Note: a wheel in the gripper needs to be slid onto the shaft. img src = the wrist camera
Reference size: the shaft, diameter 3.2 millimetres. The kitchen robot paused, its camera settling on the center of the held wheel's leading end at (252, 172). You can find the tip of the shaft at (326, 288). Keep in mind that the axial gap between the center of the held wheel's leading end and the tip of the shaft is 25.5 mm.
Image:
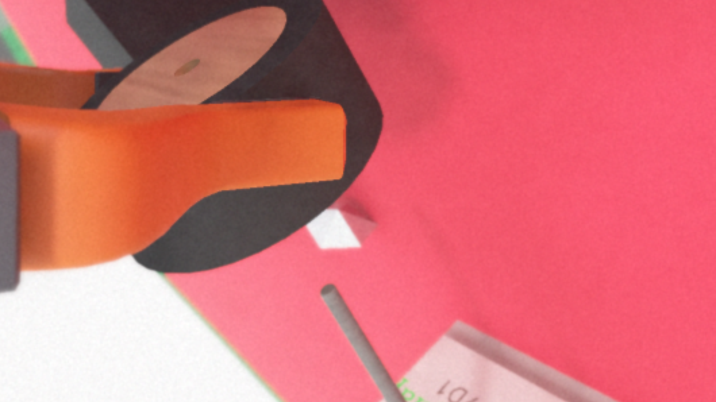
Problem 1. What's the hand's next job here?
It's lined up and straight, so push it straight on.
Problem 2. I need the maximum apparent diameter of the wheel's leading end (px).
290 px
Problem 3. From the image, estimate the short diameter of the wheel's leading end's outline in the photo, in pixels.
130 px
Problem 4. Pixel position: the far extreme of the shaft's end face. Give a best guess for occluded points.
(323, 284)
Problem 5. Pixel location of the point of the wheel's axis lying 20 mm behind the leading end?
(189, 71)
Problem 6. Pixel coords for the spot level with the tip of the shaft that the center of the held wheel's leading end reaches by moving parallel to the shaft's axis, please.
(324, 291)
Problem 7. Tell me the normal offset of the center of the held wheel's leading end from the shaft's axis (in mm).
1 mm
